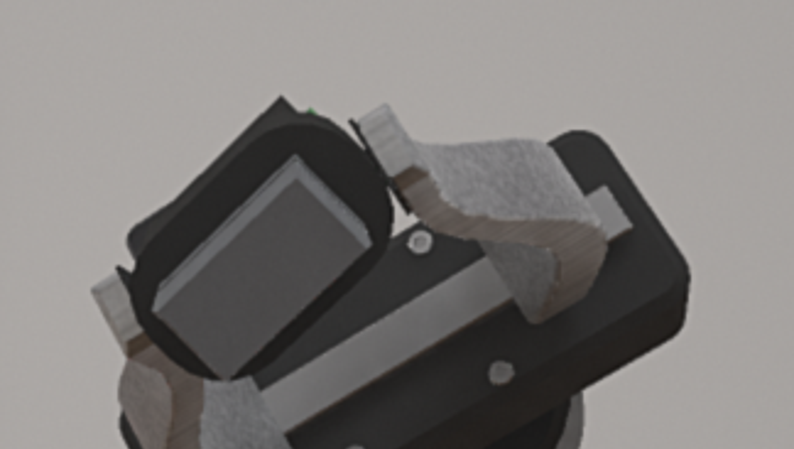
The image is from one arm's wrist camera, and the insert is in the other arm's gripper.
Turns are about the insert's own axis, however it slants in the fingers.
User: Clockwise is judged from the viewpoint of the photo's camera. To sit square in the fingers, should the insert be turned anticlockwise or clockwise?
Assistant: Clockwise
